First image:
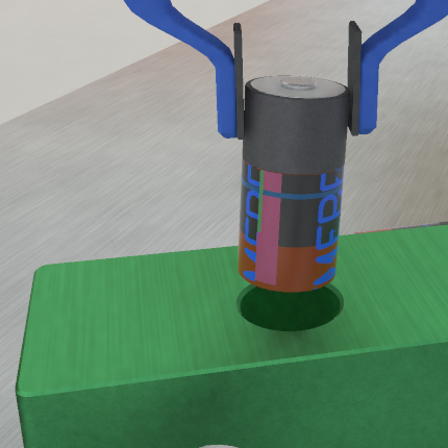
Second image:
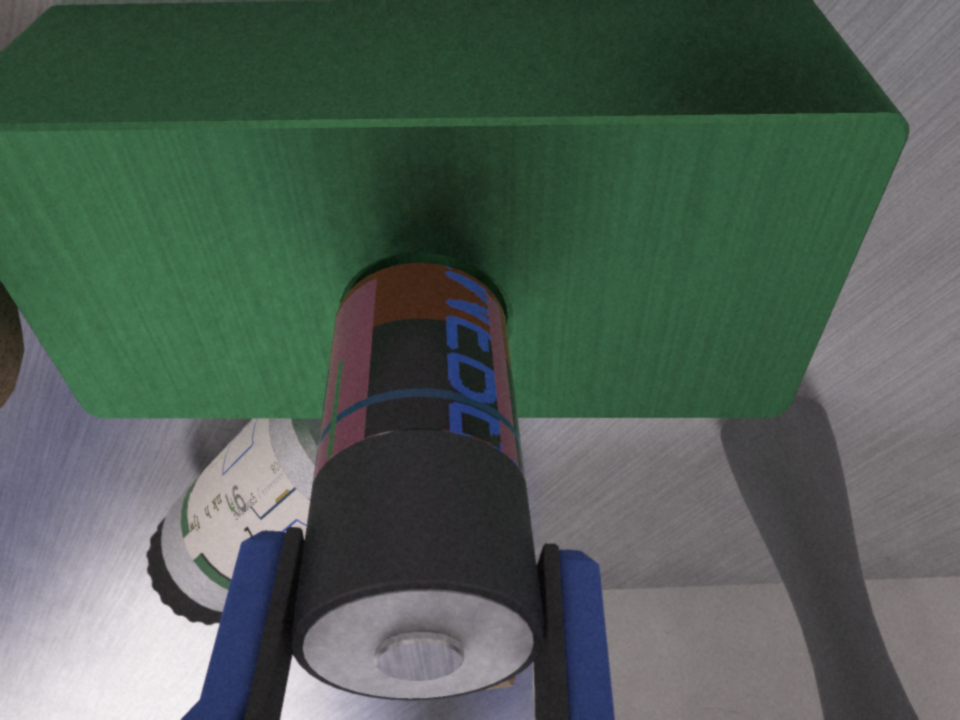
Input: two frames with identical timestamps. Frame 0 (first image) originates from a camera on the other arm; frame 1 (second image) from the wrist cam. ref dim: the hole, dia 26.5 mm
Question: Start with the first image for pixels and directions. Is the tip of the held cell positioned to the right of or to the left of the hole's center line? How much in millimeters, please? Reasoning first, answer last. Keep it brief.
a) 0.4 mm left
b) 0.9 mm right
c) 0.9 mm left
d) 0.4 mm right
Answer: Tip at [286, 270], hole at [290, 301]
Gap along the axis ≈ 6.8 mm
Pushed straight in, it lands at [286, 293]
Its miss has a component of 3.3 px to the left
Scale that way ≈ 3.77 px/mm
Offset = 3.3 / 3.77 = 0.9 mm
So: c

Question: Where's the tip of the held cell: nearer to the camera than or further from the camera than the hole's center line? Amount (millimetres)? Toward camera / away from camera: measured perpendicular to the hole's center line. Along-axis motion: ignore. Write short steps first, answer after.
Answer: The first image: tip at [286, 270], hole at [290, 301]
The second image: tip at [421, 331], hole at [426, 321]
Let g be the gap along the axis, d the offset away from the first image's camera, and s the offset to the right in the first image
s ≈ -0.9 mm
In the first image it looks 7.9 mm out along the axis: 0.86 g + 0.52 d = 7.9
In the second image it looks 1.6 mm out along the axis: 0.69 g - 0.73 d + 0.03 s = 1.6
Solving: g = 6.7 mm, d = 4.1 mm
So: 4.1 mm further

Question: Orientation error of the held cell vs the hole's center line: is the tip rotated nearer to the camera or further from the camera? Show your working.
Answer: If it were straight, the held cell would be seen about 61° from end-on
It's seen about 65° from end-on
Its tail end leans 65 - 61 = 4° further from the camera, so its tip points nearer to the camera
So: Nearer

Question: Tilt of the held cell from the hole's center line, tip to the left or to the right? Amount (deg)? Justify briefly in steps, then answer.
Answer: Tip at [286, 270]
50 mm back along its center line: [298, 86]
If it were straight, that would be at [285, 89]
The difference has a component of 12.6 px to the right
At about 4.1 px/mm, that's 12.6 / 4.1 = 3.1 mm
Its tail end leans asin(3.1 / 50) = 4° that way, so its tip points to the left
So: 4° left
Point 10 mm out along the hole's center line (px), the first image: [290, 267]
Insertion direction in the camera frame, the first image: [-0.01, 0.93, 0.37]
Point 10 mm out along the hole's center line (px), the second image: [422, 366]
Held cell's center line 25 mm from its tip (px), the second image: [420, 459]
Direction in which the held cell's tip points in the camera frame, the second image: [-0.06, -0.68, 0.73]
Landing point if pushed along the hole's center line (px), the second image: [424, 301]

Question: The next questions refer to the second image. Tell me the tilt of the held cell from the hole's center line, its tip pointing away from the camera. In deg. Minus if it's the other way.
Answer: 4

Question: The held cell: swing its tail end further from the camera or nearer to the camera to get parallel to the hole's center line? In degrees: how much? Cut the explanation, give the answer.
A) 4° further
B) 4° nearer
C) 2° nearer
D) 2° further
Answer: A

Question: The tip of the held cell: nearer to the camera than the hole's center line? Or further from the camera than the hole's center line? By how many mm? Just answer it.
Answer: 4.2 mm nearer

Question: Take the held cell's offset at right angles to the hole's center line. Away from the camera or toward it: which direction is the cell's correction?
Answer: Away from the camera.
